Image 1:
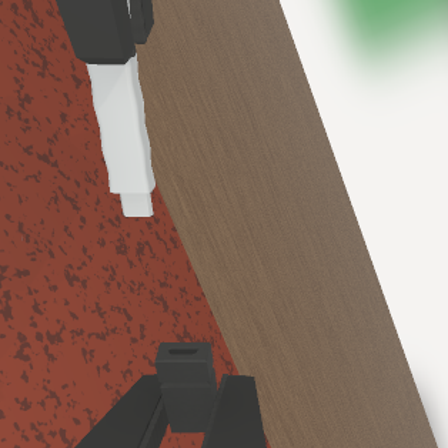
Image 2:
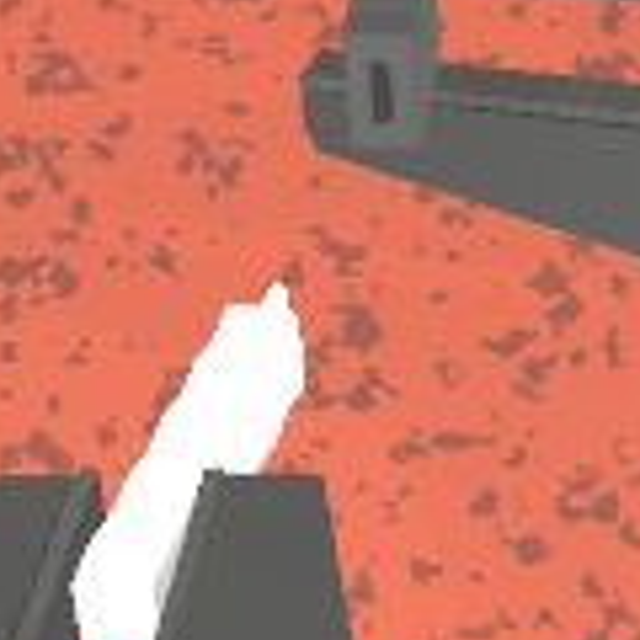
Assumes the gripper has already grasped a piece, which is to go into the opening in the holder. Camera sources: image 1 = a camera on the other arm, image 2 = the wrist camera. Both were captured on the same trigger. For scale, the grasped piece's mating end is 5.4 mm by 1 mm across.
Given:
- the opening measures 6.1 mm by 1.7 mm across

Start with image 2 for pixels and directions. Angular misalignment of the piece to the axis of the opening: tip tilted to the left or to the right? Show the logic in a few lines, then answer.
Tip at (283, 313)
30 mm back along its center line: (155, 551)
If it were straight, that would be at (219, 555)
The difference has a component of 63.9 px to the left
At about 16.23 px/mm, that's 63.9 / 16.23 = 3.9 mm
Its back end leans asin(3.9 / 30) = 7° that way, so its tip points to the right
Answer: Right
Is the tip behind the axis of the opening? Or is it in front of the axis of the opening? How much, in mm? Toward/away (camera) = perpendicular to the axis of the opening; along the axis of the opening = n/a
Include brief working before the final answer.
Image 2: tip at (283, 313), opening at (381, 94)
Image 1: tip at (137, 215), opening at (182, 350)
Let g be the gap along the axis, d the offset away from image 2's camera, and s the offset to the right in image 2
s ≈ -3.3 mm
In image 2 it looks 17.7 mm out along the axis: 0.43 g + 0.9 d + 0.02 s = 17.7
In image 1 it looks 25.7 mm out along the axis: 0.76 g + 0.35 d - 0.55 s = 25.7
Solving: g = 28.6 mm, d = 6.1 mm
Answer: 6.1 mm behind
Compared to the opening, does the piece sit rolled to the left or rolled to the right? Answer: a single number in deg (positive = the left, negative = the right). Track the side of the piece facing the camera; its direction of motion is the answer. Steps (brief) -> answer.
Across its tip, its midline runs from (277, 313) to (290, 314)
Matched to the opening, that would run from (277, 313) to (290, 314)
So it's rolled about 0°
Answer: 0
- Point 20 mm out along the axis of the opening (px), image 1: (167, 270)
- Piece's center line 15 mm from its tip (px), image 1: (123, 130)
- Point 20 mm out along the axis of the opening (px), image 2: (356, 204)
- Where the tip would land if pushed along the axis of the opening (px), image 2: (328, 144)
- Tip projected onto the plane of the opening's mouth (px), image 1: (164, 336)
